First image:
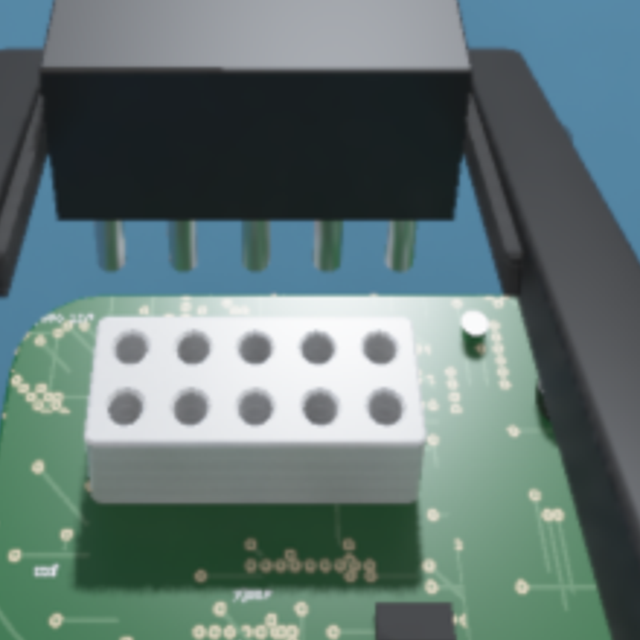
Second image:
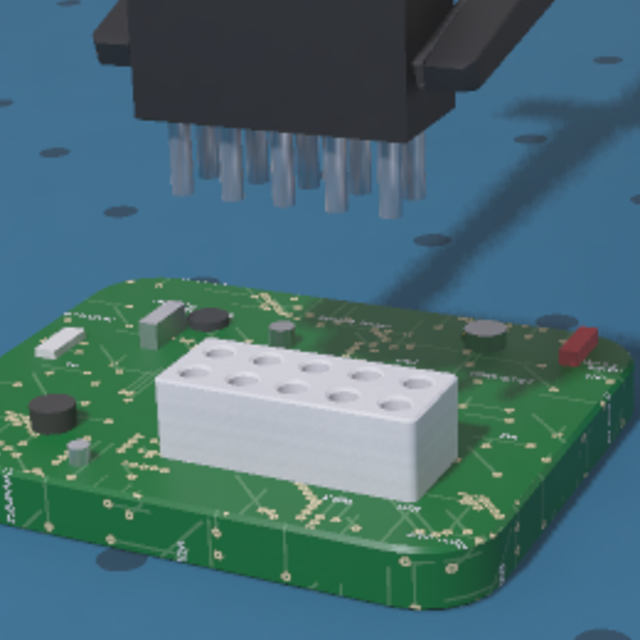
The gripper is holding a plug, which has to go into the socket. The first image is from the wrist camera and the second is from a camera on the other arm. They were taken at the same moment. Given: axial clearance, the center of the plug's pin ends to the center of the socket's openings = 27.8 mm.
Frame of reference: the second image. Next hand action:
It's lined up and straight, so slide it straight in.

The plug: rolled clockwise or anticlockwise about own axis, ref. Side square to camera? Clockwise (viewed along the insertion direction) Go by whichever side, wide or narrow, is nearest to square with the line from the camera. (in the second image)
clockwise
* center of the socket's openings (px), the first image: [255, 376]
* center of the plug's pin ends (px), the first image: [255, 230]
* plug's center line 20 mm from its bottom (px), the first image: [255, 104]
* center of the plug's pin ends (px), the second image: [296, 195]
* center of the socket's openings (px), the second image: [304, 376]
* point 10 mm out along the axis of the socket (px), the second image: [301, 312]
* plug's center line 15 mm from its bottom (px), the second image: [292, 91]
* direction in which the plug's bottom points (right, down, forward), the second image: [0.08, 0.92, 0.37]
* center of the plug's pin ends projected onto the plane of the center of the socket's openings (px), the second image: [304, 376]
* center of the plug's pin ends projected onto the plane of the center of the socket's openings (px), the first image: [255, 377]
